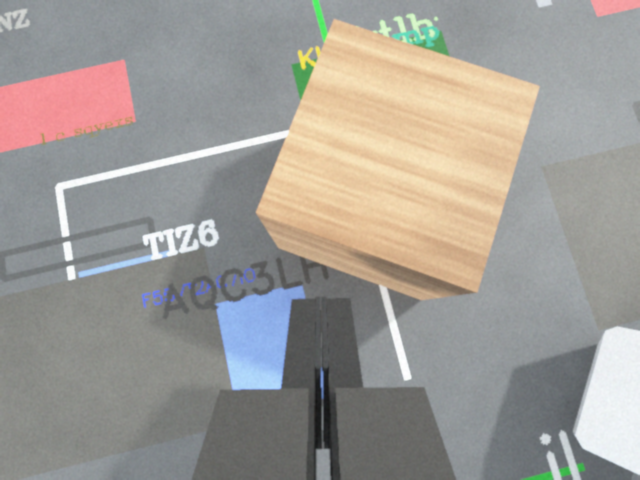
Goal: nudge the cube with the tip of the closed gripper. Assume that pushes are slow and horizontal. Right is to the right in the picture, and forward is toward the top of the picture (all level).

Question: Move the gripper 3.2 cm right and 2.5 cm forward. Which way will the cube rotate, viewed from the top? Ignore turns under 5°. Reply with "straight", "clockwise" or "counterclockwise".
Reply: counterclockwise
